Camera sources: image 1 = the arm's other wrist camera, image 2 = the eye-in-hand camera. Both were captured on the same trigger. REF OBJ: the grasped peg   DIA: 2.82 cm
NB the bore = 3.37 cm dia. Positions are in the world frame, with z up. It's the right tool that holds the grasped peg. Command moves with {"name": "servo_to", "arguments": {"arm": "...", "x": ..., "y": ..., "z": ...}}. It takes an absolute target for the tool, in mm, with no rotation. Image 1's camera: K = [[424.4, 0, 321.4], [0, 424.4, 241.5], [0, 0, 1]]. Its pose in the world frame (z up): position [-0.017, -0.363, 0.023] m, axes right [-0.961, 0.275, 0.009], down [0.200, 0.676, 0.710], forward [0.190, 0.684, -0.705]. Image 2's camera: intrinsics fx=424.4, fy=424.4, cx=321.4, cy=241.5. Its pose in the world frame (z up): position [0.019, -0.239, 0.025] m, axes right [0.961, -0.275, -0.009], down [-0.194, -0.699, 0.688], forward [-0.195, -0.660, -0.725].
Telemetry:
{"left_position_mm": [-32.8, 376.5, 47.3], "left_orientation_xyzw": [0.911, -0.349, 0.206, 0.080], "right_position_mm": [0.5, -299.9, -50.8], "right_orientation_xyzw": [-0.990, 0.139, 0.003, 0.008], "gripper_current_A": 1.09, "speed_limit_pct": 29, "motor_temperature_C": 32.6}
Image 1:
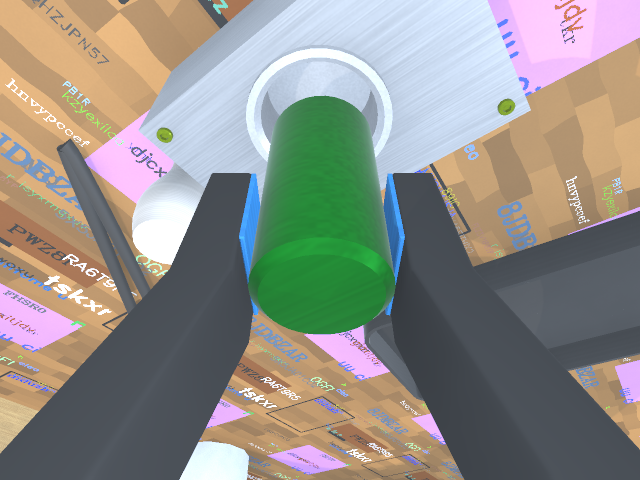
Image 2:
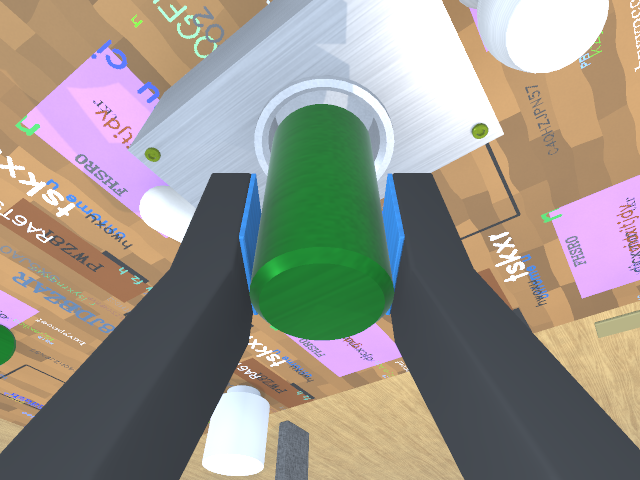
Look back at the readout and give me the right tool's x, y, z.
[0.5, -299.9, -50.8]
